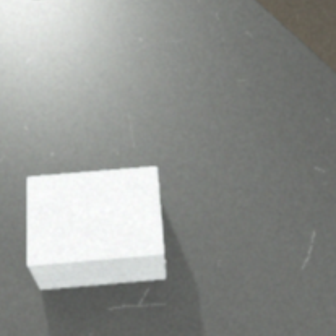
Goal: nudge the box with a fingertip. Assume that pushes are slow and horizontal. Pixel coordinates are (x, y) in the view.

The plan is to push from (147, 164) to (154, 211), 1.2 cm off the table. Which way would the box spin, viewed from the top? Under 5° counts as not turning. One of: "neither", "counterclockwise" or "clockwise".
clockwise
